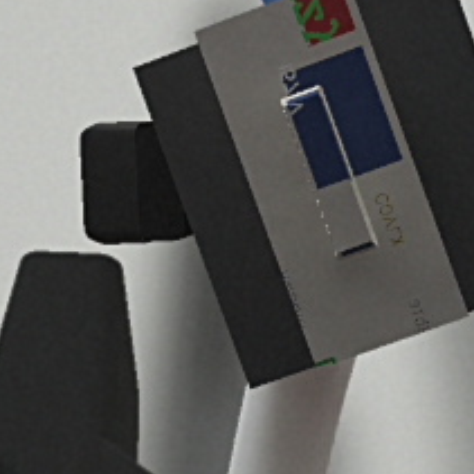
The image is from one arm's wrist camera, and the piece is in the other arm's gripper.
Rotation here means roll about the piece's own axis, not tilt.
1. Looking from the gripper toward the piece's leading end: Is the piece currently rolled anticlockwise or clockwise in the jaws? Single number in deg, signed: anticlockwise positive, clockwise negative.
-18
